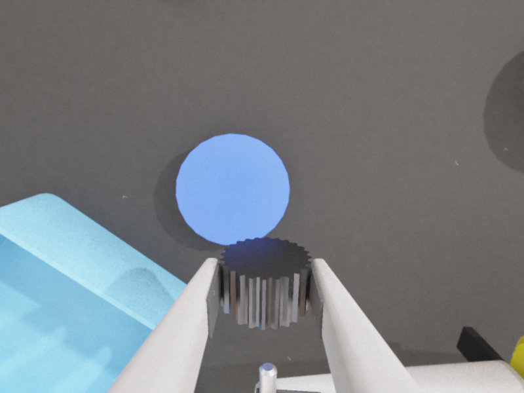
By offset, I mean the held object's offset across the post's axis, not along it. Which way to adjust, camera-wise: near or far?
Near.
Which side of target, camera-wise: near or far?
Far.
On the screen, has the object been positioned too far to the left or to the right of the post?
It has been positioned too far to the left.
